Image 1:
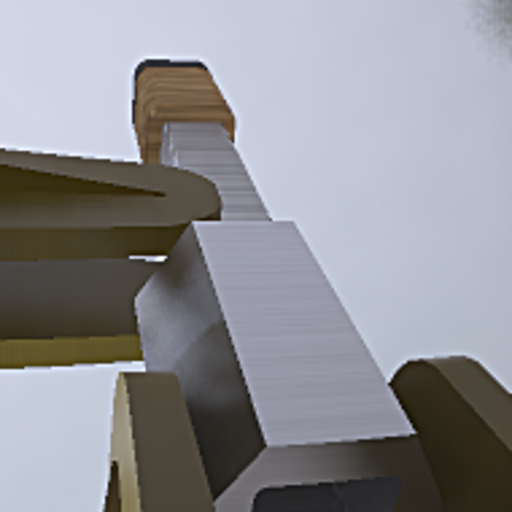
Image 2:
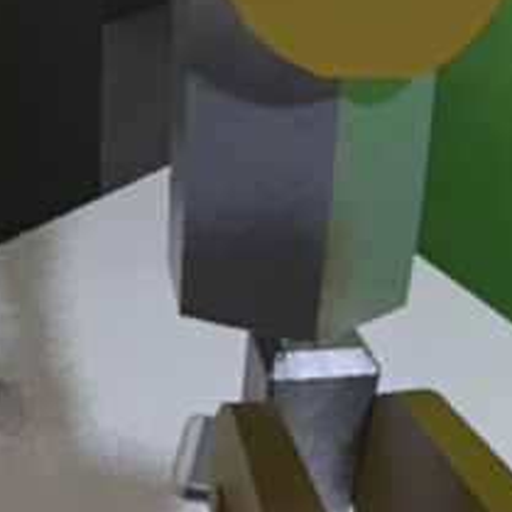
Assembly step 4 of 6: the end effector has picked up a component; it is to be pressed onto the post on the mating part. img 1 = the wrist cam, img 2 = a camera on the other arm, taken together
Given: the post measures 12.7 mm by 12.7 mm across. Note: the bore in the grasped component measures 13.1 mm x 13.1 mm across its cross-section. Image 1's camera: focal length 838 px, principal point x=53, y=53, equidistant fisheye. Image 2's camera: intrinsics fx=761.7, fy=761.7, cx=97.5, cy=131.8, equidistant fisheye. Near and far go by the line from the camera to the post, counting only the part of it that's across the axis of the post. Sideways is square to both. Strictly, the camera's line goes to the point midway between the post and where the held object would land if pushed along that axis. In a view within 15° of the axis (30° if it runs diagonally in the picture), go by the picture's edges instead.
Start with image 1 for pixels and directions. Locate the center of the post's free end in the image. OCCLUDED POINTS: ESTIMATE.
x=246, y=302
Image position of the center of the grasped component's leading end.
x=233, y=297
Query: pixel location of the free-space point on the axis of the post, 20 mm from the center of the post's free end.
x=275, y=387
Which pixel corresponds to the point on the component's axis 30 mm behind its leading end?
x=287, y=448
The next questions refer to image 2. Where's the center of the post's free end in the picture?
x=314, y=330
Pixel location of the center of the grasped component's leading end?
x=281, y=285
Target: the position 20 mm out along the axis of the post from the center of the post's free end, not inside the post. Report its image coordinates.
x=333, y=155
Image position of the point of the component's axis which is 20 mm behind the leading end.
x=296, y=88
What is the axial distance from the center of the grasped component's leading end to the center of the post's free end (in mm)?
7.6 mm
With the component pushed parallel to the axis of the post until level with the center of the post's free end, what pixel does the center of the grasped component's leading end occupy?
x=274, y=350
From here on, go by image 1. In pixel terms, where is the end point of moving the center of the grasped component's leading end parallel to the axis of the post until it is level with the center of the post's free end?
x=223, y=269
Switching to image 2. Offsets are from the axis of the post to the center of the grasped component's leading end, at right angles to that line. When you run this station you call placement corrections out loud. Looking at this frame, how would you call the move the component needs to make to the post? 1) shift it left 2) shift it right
2
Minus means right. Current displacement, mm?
4.0 mm
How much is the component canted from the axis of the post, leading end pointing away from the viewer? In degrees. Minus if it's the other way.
-1
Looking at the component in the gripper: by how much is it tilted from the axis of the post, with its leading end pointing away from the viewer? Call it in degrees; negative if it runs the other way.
-1
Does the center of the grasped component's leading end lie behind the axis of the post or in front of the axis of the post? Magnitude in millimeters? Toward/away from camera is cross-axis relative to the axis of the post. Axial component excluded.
In front, 5.2 mm
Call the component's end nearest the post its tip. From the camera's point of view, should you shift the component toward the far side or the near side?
The far side
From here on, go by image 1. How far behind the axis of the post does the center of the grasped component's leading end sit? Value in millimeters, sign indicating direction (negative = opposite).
-6.4
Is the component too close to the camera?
Yes.
